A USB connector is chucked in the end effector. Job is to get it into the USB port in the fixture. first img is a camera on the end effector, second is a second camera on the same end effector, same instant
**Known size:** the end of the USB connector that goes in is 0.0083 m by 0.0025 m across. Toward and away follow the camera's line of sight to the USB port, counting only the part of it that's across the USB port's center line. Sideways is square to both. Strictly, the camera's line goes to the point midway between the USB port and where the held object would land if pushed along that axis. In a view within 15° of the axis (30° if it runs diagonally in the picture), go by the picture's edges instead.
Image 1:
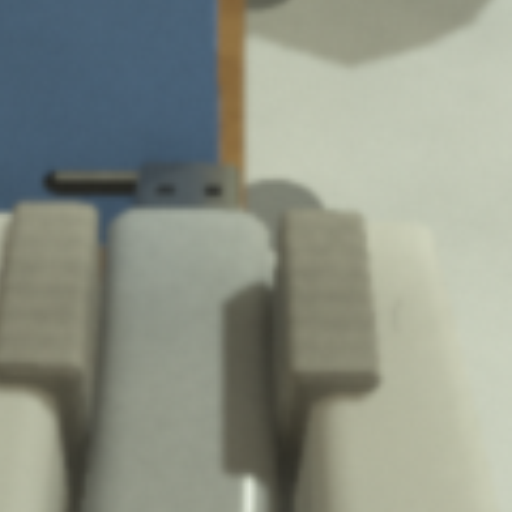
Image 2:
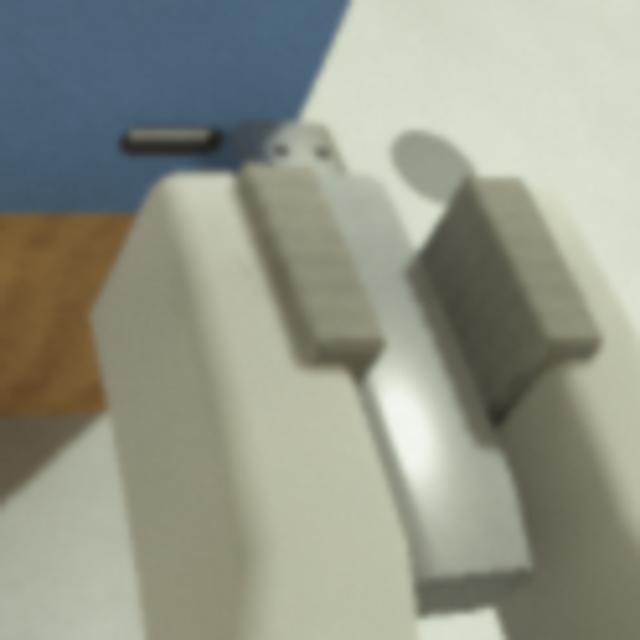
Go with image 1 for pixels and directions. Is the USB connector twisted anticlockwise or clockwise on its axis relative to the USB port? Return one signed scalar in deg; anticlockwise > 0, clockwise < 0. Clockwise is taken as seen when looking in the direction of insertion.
-2.7
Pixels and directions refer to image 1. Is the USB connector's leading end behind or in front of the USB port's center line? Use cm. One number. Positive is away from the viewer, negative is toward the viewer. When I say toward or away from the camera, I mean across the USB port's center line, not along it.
-0.33
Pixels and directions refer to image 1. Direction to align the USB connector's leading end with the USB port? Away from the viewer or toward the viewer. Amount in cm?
0.33 cm away
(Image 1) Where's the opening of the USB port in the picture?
(95, 183)
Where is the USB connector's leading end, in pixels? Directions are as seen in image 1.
(189, 171)
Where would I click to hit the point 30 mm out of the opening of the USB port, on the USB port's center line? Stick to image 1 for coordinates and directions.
(64, 502)
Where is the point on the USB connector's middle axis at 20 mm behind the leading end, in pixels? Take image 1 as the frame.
(184, 375)
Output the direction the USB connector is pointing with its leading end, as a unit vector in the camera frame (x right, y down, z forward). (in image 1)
[0.03, -0.75, 0.66]
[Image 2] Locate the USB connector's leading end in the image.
(280, 131)
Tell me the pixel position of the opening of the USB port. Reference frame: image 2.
(172, 141)
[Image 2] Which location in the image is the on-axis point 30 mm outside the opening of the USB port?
(294, 493)
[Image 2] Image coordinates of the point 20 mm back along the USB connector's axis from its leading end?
(372, 351)
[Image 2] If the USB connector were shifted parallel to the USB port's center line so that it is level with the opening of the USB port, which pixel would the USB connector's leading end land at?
(274, 118)
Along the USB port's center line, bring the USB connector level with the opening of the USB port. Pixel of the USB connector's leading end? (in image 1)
(189, 160)
